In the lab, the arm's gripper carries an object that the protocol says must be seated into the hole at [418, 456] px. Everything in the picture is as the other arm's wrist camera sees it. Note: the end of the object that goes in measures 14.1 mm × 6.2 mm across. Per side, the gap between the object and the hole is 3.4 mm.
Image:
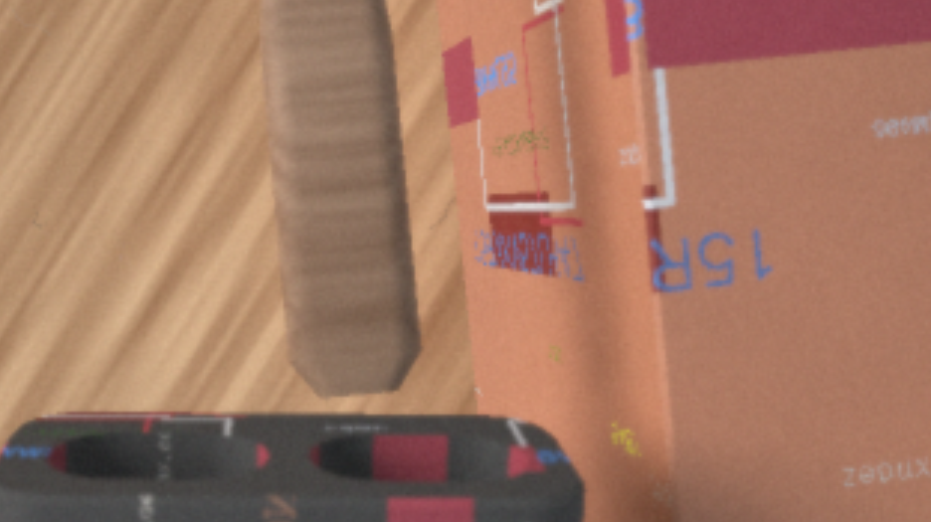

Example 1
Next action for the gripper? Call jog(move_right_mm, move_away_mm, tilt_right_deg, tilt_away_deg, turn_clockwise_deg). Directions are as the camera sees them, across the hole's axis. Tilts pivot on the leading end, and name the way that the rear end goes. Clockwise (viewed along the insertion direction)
jog(6.1, -13.6, 7, -12, 0)
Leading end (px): [358, 393]
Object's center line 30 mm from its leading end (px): [332, 112]
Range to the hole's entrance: 12.1 cm
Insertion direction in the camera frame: [-0.01, 0.98, 0.19]
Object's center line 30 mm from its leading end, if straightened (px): [365, 108]
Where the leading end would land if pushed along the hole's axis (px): [358, 411]
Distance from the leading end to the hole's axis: 14.9 mm
